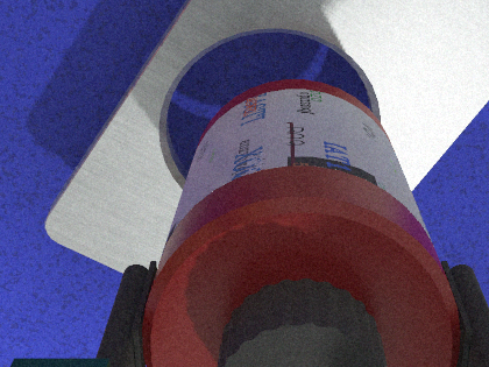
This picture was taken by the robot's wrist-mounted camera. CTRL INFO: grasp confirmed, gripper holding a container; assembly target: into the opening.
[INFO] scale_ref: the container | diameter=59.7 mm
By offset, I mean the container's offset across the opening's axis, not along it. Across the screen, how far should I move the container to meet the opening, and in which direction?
5.2 mm to the left
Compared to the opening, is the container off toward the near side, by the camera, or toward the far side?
Toward the far side, 8.7 mm.
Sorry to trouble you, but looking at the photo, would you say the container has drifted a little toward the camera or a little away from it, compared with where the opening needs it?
away
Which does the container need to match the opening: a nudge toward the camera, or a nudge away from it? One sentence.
It needs a nudge toward the camera.
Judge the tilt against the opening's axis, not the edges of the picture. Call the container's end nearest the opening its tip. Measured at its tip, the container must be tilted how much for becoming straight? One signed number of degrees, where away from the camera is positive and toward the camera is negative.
-8.6°
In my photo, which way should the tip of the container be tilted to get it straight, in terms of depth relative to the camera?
Toward the camera
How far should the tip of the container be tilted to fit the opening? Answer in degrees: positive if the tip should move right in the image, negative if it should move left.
-3.3°
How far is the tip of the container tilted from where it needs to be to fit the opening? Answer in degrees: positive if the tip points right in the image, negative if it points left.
+3.3°
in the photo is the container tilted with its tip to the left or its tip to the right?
right
